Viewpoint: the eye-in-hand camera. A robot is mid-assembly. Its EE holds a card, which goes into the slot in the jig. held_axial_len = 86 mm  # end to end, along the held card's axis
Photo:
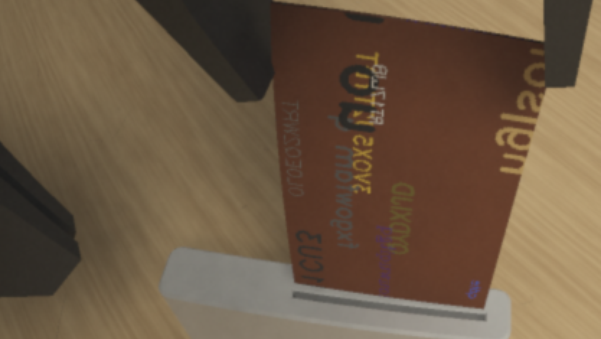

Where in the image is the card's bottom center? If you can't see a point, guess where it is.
(388,296)
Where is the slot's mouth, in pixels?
(387,305)
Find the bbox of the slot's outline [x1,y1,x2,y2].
[292, 290, 484, 319]
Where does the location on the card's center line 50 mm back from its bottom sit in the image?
(397,165)
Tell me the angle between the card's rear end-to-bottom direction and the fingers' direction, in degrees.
15.6°
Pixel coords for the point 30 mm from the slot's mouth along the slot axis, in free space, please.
(385,247)
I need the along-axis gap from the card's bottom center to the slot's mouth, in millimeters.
2 mm
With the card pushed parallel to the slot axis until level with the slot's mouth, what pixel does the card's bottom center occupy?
(388,299)
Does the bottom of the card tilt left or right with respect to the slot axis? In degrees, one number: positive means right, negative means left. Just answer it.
-2.7
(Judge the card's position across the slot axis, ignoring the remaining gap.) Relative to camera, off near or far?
Far
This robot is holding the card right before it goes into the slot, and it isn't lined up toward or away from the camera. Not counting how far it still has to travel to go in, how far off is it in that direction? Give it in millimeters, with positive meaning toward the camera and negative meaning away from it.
-2 mm
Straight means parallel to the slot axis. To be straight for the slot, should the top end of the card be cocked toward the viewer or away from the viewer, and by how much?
Toward the viewer, 6.0°
